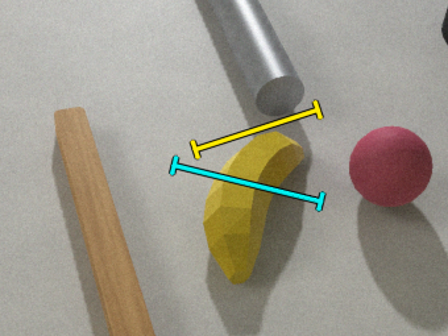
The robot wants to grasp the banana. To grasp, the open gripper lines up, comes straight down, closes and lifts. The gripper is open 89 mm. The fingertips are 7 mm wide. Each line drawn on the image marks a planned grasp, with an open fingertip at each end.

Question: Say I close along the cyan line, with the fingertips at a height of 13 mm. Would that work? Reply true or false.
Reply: true
